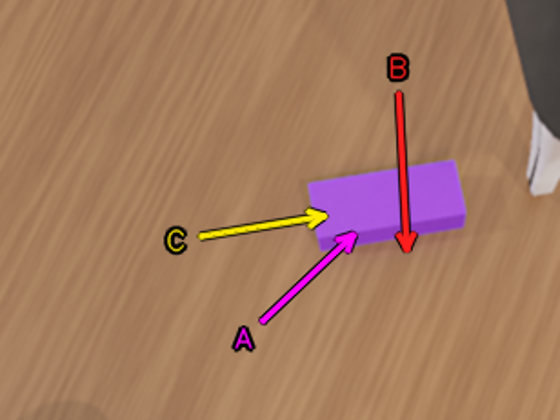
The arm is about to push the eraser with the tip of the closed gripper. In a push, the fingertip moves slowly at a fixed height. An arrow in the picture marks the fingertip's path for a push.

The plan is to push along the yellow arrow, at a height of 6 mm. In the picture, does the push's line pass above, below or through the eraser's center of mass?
Through it

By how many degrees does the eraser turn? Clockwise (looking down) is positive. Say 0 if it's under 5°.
0
